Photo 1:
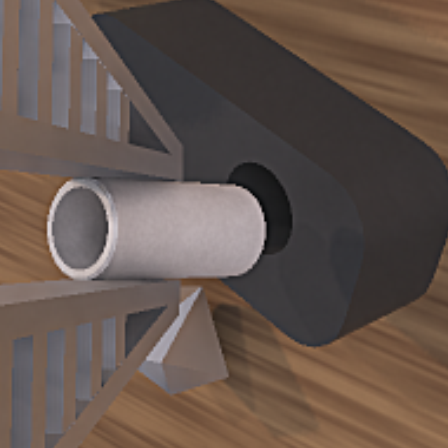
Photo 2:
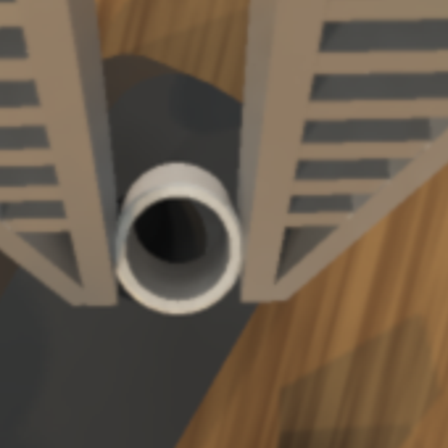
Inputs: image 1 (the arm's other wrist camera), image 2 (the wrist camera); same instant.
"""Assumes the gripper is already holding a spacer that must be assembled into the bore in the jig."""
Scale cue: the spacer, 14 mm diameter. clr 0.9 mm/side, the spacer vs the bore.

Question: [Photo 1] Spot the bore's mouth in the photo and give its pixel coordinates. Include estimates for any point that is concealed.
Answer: (258, 208)

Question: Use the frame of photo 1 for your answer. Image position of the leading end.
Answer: (230, 230)

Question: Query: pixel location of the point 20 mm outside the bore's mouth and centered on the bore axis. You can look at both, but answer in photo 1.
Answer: (162, 243)

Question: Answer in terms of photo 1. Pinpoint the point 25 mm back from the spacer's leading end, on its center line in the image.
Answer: (107, 228)

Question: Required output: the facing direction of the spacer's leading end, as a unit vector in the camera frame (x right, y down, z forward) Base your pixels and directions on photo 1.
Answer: [0.59, 0.02, 0.81]

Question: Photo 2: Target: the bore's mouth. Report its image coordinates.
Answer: (150, 245)

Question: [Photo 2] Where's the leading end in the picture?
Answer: (177, 219)

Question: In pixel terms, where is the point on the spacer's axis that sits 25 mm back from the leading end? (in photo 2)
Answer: (178, 243)

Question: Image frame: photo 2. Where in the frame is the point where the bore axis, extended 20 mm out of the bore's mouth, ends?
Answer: (195, 283)

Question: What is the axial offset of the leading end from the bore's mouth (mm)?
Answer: 11.5 mm

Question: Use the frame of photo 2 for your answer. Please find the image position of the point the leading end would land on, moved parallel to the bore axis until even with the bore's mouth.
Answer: (152, 200)

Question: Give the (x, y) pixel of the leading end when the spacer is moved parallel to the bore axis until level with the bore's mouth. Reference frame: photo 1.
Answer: (283, 211)

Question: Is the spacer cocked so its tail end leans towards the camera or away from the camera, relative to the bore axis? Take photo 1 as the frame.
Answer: towards

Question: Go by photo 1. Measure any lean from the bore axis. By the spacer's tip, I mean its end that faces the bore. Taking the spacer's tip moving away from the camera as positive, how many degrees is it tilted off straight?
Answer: 11°

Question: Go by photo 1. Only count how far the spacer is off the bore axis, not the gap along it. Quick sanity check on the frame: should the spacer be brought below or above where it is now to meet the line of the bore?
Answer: Above

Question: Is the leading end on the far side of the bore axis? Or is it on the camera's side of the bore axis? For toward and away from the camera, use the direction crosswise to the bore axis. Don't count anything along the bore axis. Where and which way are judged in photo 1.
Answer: camera's side

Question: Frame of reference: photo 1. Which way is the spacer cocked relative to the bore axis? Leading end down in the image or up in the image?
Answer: down

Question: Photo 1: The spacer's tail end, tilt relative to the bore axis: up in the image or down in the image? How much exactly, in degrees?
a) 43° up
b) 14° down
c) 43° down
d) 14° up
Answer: d

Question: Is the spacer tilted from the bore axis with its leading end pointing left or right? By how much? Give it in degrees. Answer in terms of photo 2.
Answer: right, 17°

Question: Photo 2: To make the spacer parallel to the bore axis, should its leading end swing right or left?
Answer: left
